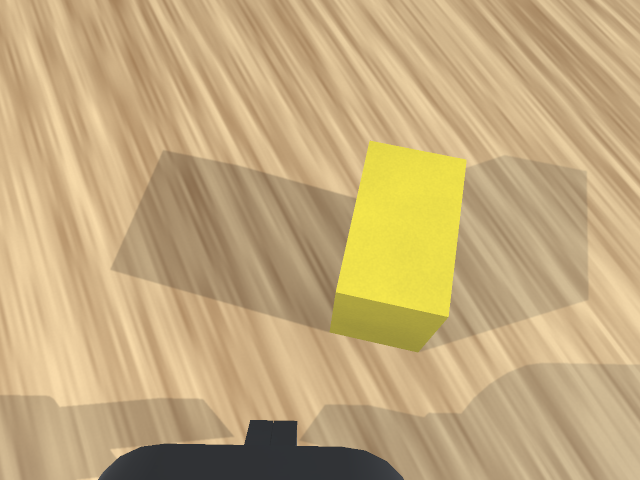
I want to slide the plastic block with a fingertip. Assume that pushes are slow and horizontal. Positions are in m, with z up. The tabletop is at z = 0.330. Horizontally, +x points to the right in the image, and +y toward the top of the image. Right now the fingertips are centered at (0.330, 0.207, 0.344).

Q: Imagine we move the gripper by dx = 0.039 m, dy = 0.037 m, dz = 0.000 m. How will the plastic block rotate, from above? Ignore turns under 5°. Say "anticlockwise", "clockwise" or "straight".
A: anticlockwise

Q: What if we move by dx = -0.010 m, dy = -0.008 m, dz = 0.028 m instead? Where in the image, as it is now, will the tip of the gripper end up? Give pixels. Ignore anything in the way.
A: (225, 462)

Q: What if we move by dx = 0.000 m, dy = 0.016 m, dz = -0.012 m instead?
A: (277, 387)
